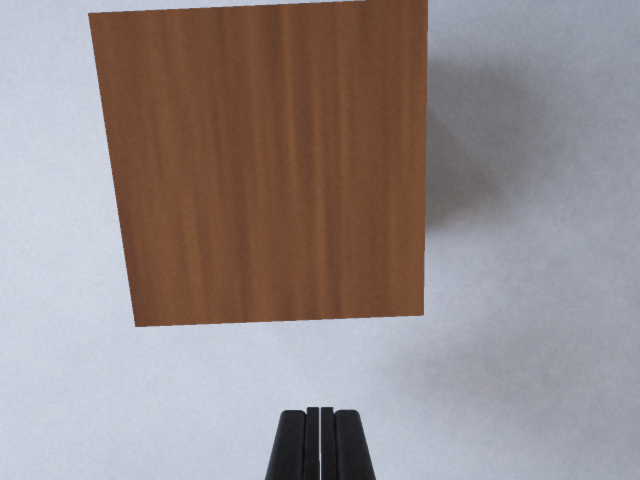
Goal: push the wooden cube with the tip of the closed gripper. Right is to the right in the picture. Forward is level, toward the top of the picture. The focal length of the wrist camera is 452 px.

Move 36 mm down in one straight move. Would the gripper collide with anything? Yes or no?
Yes

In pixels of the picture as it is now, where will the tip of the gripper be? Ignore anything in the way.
[319, 356]

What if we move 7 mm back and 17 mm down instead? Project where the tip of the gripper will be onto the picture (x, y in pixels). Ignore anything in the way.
[319, 422]
